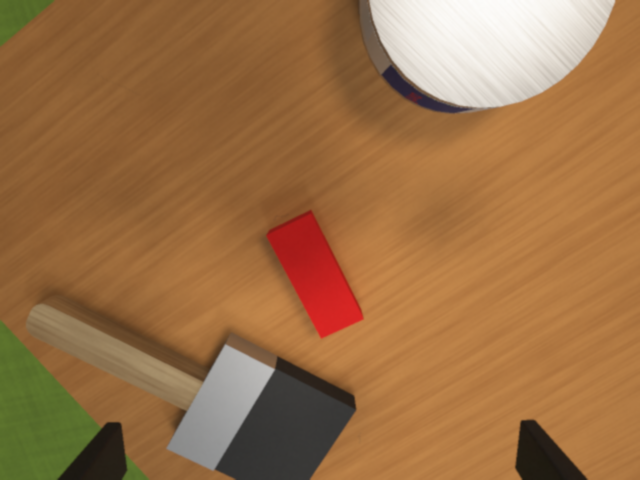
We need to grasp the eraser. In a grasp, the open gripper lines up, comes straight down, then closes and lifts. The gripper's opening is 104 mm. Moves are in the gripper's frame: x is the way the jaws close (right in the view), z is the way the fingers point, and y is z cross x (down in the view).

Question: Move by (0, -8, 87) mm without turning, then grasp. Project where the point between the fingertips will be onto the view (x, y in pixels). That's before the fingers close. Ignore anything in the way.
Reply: (320, 298)

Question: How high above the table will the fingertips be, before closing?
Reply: 9 mm

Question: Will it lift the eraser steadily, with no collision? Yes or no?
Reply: Yes
